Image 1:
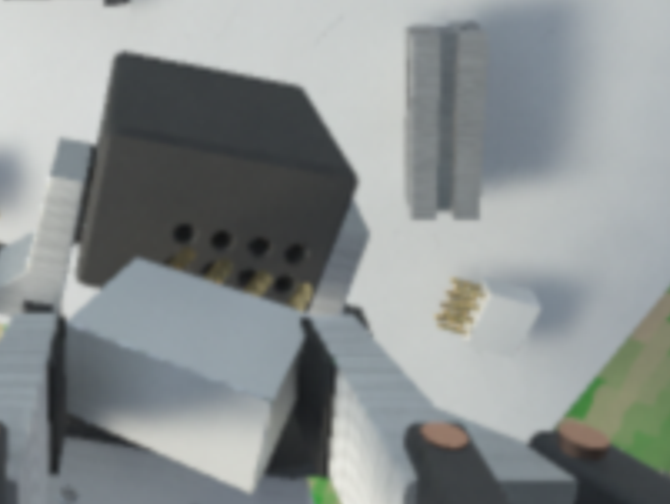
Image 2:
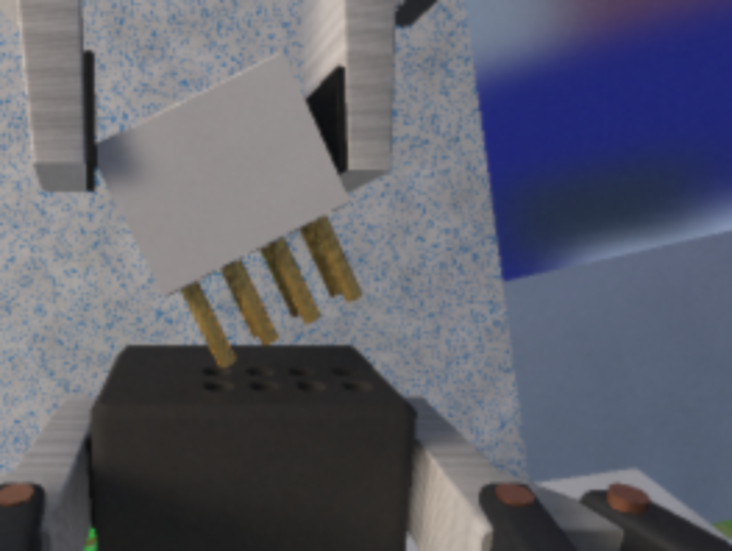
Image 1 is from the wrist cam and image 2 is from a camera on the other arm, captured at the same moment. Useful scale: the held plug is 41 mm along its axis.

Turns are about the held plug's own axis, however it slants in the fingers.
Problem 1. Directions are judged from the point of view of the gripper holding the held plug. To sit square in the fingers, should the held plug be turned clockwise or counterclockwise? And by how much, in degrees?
Counterclockwise, 6°
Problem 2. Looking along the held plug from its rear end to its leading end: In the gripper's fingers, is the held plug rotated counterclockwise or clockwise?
Clockwise
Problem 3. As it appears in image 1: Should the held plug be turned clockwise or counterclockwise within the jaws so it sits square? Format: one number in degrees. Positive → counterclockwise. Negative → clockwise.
+6
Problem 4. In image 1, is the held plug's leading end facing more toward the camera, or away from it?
Away
